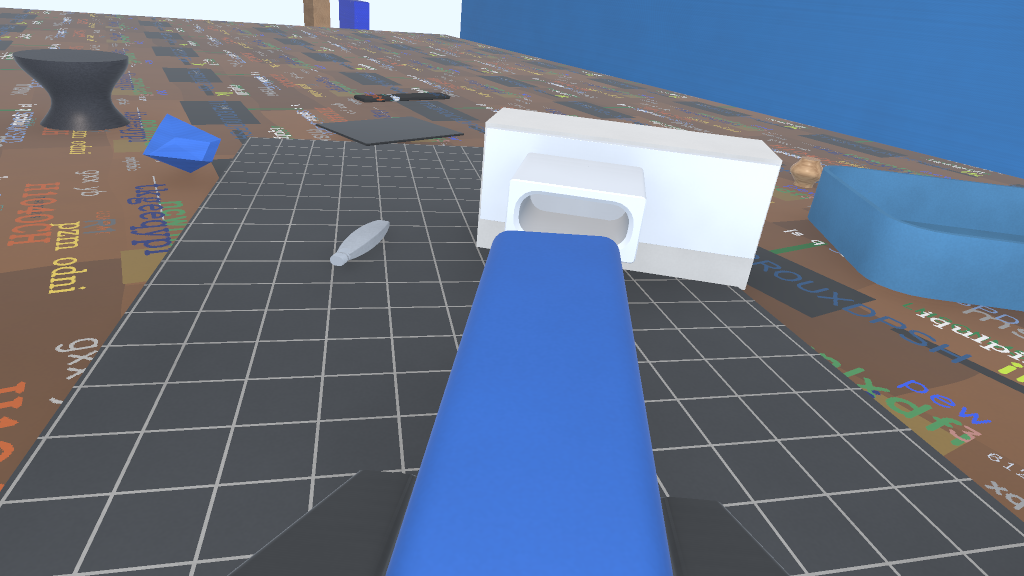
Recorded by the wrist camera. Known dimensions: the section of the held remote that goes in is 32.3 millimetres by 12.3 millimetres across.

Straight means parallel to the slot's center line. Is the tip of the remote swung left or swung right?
It's swung left.

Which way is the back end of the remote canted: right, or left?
It's canted right.

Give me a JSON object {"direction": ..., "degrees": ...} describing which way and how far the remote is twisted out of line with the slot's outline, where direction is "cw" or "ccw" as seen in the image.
{"direction": "ccw", "degrees": 3.4}

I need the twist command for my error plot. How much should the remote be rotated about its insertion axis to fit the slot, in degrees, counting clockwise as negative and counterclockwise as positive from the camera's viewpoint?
-3.4°

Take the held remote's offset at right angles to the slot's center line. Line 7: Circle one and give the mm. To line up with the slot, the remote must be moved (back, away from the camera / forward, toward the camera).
Back, away from the camera, 2 mm

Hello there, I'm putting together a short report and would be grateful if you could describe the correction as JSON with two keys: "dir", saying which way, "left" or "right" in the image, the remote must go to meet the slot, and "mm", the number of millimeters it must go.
{"dir": "right", "mm": 2}

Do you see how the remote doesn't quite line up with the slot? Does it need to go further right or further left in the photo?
It needs to go further right.
